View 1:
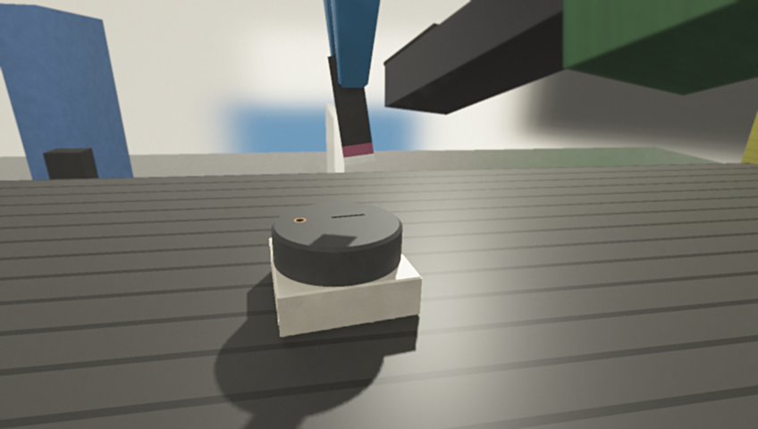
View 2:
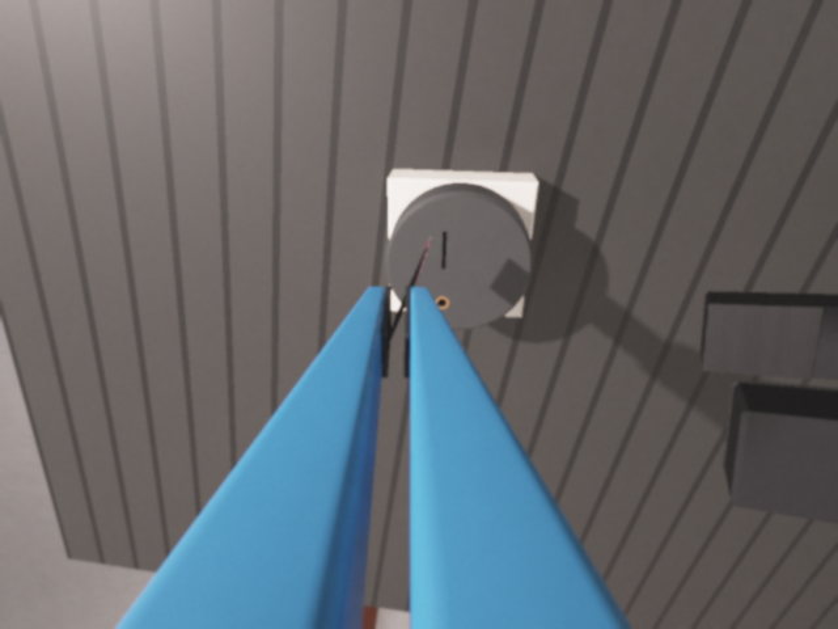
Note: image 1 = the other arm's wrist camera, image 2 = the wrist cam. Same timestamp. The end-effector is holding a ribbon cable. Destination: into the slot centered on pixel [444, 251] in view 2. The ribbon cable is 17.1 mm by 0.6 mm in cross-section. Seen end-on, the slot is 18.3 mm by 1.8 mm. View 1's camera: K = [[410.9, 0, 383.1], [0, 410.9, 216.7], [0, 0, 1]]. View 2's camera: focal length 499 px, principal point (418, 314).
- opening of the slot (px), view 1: (348, 216)
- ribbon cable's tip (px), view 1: (359, 162)
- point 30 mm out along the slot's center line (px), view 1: (347, 162)
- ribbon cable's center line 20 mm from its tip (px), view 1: (354, 126)
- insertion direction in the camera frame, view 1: [-0.02, 0.94, 0.35]
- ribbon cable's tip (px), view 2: (425, 254)
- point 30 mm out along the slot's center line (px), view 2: (442, 276)
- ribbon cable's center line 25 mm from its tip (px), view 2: (412, 285)
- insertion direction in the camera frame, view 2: [0.07, -0.45, 0.89]
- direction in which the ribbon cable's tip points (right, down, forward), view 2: [0.21, -0.54, 0.81]
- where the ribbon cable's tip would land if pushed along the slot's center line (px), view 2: (429, 232)
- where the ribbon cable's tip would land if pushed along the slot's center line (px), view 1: (359, 210)
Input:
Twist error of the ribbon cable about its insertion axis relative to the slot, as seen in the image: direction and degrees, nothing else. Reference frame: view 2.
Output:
clockwise 15°
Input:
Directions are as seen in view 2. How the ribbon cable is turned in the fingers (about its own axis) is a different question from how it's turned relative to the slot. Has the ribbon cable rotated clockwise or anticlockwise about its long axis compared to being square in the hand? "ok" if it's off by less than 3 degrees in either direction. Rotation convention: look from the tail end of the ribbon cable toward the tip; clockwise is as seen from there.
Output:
clockwise
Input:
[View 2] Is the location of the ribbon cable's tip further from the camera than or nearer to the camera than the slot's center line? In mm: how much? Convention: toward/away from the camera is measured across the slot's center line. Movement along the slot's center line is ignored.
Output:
7.9 mm nearer
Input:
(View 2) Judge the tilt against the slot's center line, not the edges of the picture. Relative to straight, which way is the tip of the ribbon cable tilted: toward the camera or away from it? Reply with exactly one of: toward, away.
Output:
toward
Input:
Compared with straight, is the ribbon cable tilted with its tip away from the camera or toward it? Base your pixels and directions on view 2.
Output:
It's tilted with its tip toward the camera.
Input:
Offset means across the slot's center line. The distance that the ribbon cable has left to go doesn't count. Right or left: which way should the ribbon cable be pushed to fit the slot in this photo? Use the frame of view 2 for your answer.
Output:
It should be pushed to the right.
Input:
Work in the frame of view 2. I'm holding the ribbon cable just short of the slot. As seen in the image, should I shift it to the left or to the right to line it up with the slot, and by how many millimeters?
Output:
To the right, 7.9 mm
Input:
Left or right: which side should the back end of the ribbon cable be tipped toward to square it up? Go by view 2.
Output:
Right
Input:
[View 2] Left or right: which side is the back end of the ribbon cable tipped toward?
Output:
Left
